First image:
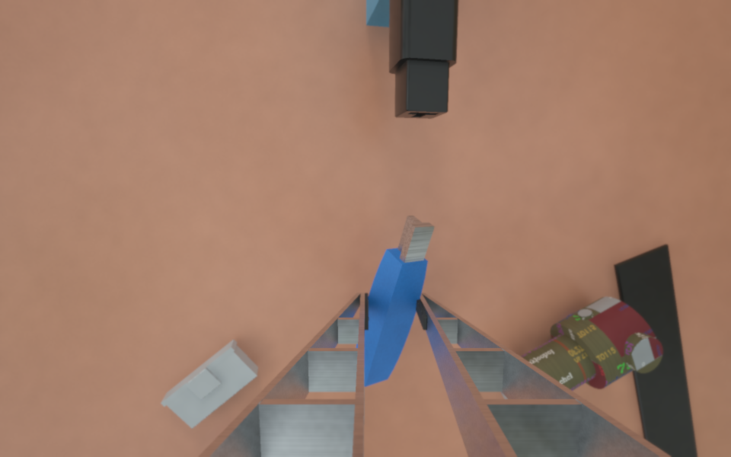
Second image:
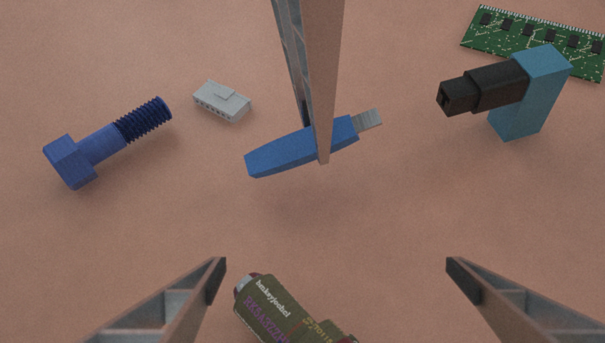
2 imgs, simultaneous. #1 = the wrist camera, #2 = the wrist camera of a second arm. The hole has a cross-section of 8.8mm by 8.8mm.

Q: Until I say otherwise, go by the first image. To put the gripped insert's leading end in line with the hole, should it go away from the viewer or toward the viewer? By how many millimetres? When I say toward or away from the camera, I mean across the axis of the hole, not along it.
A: 0 mm
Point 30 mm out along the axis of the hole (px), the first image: (418, 210)
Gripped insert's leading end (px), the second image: (380, 117)
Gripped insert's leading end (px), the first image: (417, 221)
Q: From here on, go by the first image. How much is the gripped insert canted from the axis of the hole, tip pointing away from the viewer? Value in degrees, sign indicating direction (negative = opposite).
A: -16
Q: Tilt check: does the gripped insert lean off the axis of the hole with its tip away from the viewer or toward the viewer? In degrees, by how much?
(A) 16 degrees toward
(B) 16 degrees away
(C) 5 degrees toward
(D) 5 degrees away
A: A
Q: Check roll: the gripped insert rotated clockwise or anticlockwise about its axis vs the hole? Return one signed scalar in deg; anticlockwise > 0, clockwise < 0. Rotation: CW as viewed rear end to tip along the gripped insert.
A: -20
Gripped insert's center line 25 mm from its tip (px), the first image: (398, 283)
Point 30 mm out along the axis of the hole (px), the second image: (386, 115)
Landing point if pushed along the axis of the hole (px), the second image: (443, 99)
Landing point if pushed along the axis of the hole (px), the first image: (419, 115)
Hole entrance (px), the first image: (420, 115)
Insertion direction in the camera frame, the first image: [0.00, -0.99, -0.15]
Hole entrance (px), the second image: (443, 99)
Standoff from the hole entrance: 33 mm
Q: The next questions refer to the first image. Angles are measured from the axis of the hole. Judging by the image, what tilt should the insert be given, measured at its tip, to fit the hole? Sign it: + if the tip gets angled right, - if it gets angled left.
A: -15°
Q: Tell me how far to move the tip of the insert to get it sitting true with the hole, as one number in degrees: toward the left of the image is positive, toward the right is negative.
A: 15°
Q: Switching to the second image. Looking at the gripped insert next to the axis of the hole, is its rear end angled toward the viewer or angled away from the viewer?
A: Away
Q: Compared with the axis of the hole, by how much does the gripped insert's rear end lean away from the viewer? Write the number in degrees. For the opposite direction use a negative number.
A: 21
